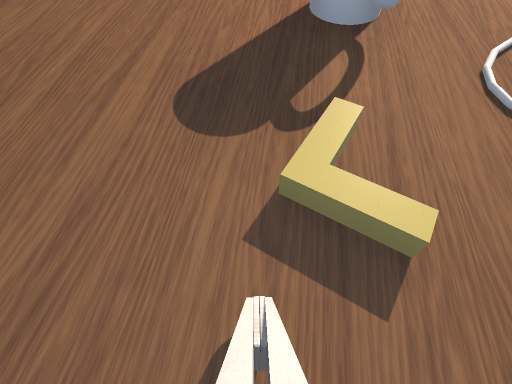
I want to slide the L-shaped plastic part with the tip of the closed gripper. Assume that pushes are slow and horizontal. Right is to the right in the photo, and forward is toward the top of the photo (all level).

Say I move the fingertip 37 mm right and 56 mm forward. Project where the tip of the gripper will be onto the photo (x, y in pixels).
(330, 192)

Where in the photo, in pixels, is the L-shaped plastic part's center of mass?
(341, 172)

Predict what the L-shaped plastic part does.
It slides along with almost no turn.

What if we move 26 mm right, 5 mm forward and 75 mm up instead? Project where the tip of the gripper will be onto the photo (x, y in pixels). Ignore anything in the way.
(385, 196)
